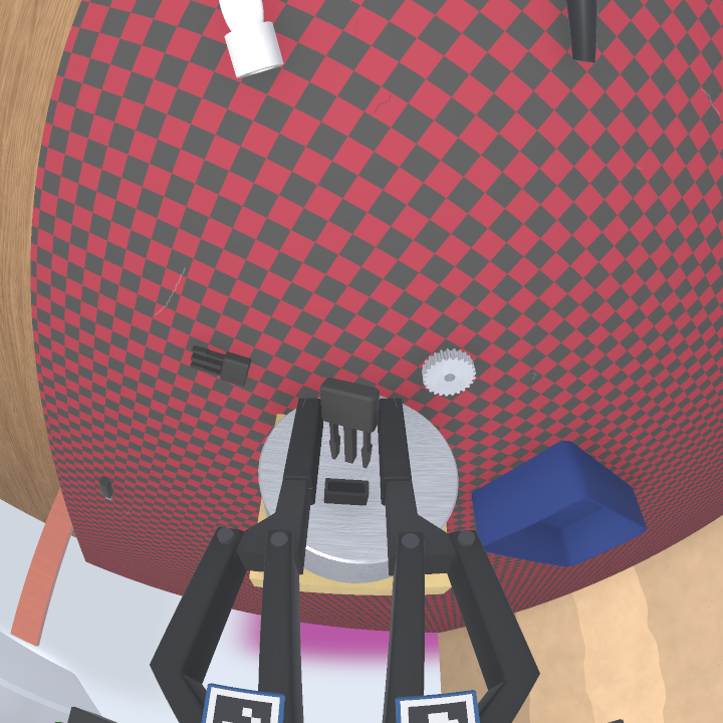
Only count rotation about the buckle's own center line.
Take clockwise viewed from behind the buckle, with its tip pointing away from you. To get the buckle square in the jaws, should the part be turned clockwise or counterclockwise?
counterclockwise
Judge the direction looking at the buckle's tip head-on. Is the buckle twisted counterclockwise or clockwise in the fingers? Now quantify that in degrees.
20 degrees counterclockwise
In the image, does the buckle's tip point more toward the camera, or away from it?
away
